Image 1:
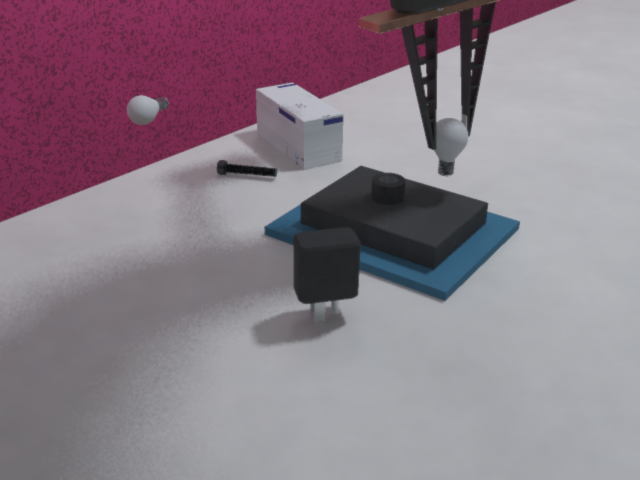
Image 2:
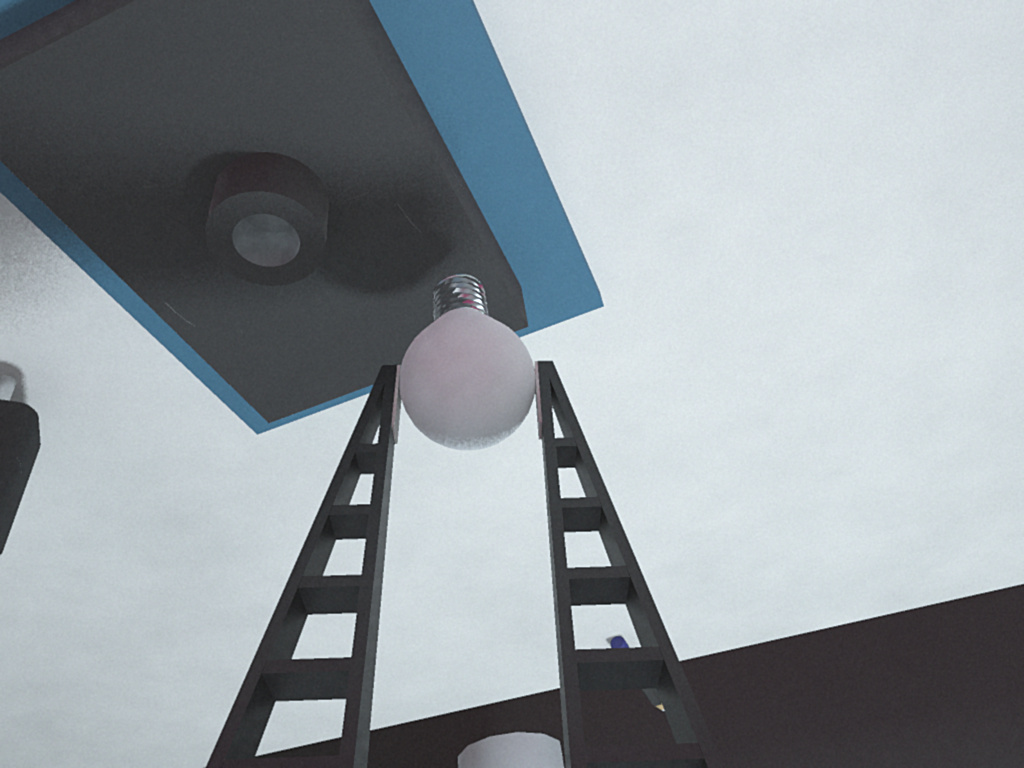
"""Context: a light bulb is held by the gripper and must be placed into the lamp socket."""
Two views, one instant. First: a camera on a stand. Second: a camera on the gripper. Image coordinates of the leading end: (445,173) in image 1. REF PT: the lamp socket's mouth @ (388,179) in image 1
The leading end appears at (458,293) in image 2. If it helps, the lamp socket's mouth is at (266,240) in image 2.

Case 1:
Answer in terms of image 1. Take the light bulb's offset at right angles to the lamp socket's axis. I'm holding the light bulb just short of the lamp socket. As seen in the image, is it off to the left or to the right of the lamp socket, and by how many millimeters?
To the right, 40 mm

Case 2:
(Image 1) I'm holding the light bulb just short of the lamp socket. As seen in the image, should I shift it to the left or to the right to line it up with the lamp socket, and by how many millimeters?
To the left, 40 mm

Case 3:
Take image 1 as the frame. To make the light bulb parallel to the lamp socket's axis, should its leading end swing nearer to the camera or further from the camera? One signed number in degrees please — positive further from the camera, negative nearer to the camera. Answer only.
1

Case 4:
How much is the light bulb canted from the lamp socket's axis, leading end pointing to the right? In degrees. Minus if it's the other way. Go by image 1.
1

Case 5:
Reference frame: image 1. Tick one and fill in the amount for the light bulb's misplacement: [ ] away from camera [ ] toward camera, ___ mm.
Away from camera, 13 mm

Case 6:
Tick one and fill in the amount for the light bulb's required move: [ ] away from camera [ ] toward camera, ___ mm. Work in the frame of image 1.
Toward camera, 13 mm

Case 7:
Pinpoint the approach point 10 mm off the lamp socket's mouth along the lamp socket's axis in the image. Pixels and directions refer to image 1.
(389,166)

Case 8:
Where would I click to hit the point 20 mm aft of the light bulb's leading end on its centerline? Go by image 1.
(447,147)

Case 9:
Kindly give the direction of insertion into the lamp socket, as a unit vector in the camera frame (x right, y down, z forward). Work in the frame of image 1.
[-0.01, 0.87, 0.50]

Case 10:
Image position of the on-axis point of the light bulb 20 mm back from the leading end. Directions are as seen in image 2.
(465,355)

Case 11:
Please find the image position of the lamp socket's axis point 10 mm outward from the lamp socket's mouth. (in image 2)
(261,271)

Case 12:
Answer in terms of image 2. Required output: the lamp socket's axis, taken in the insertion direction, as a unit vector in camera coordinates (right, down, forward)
[-0.11, -0.73, 0.68]

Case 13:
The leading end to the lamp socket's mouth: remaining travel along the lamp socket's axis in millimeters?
2 mm

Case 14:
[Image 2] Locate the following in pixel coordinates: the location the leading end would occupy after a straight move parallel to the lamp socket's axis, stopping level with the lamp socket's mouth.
(458,287)

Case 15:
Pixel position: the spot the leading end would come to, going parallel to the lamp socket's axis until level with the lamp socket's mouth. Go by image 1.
(445,175)
